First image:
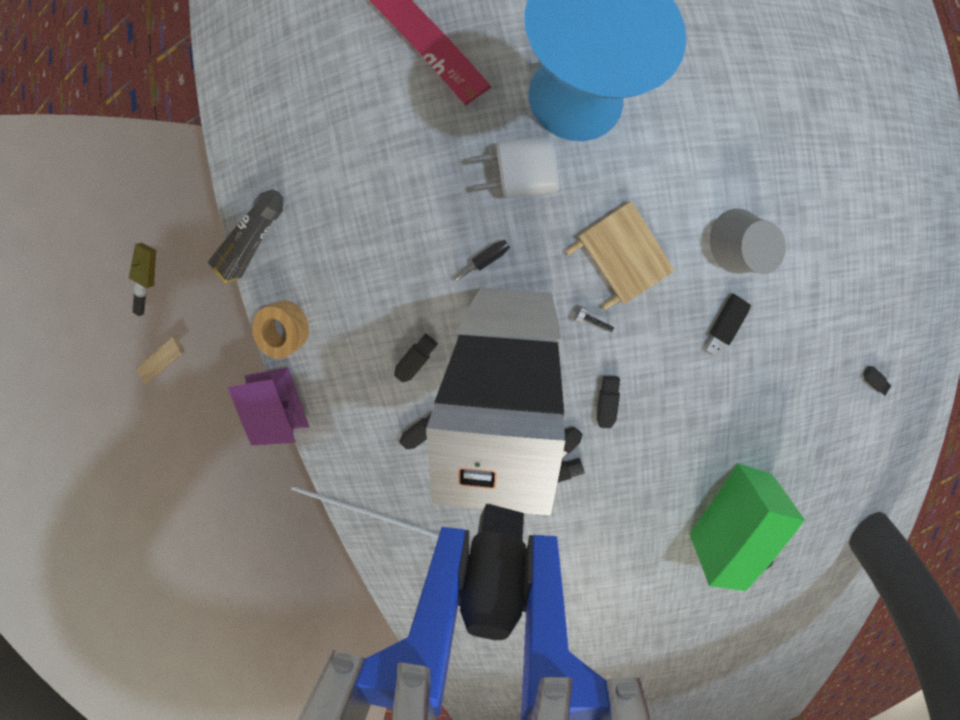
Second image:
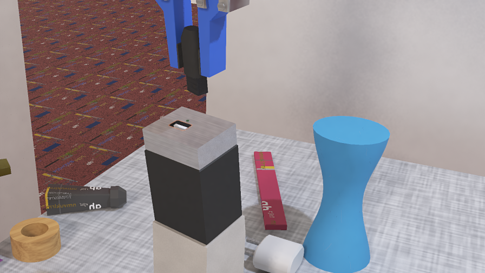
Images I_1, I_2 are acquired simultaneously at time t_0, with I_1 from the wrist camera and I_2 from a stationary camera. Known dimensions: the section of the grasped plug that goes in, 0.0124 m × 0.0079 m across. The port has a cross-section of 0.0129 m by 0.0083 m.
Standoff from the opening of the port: 23.1 mm
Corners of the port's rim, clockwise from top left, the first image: (459, 468), (495, 471), (494, 488), (459, 484)
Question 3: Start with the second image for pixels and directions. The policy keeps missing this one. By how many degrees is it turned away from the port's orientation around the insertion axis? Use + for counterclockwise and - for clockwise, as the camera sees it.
-14°
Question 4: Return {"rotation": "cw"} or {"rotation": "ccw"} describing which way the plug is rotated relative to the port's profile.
{"rotation": "cw"}
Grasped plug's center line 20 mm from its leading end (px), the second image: (195, 61)
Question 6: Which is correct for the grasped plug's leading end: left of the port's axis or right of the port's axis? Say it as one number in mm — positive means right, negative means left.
13.0
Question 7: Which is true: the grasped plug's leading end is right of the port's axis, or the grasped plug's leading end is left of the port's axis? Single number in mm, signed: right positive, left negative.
13.0
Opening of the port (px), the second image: (180, 125)
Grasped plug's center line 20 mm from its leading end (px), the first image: (496, 567)
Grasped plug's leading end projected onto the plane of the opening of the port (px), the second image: (200, 124)
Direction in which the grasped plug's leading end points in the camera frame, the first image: [0.11, -0.48, 0.87]
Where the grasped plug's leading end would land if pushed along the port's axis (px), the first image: (507, 465)
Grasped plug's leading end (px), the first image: (501, 515)
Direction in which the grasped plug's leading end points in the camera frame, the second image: [0.04, 0.87, 0.49]
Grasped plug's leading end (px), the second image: (197, 91)
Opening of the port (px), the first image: (477, 478)
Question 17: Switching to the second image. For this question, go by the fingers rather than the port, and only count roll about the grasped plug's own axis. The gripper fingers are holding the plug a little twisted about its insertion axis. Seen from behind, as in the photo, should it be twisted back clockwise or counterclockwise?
Counterclockwise
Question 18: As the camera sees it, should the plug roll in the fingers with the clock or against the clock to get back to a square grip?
against the clock
